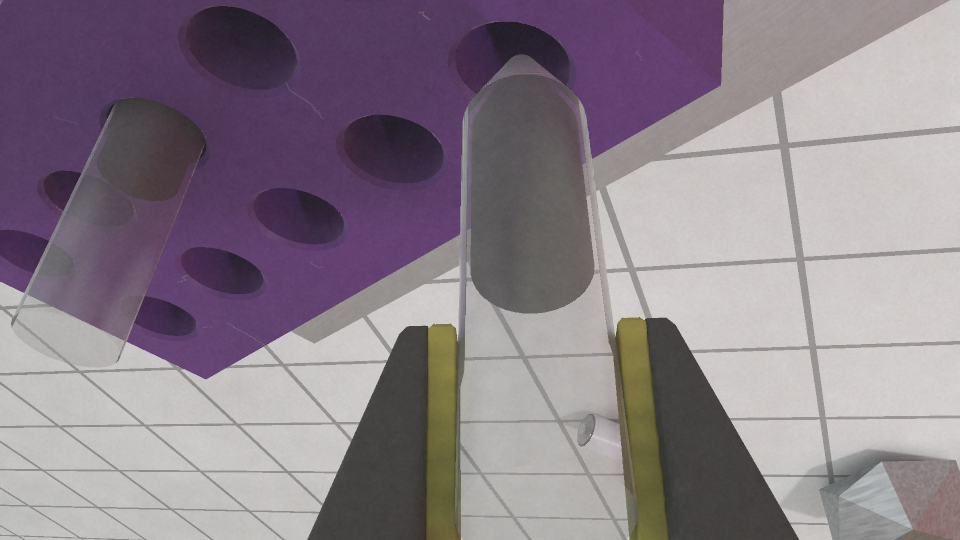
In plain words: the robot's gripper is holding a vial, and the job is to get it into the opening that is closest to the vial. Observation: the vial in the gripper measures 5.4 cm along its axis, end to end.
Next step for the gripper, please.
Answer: Tilt the vial's rear end 7° left and 14° farther from the camera, pivoting on its tip. Move the vial 1 mm left and 4 mm farther from the camera. Then guide it straight in.
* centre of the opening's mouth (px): x=511, y=70
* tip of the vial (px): x=521, y=67
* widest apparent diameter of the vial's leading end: 29 px
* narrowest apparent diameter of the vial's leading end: 25 px
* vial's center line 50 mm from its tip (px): x=543, y=463
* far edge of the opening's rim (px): x=504, y=109
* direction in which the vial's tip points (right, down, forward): [0.00, -0.68, 0.73]
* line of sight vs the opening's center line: 45°
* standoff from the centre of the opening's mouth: 3 mm
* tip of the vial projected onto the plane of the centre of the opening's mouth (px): x=524, y=48
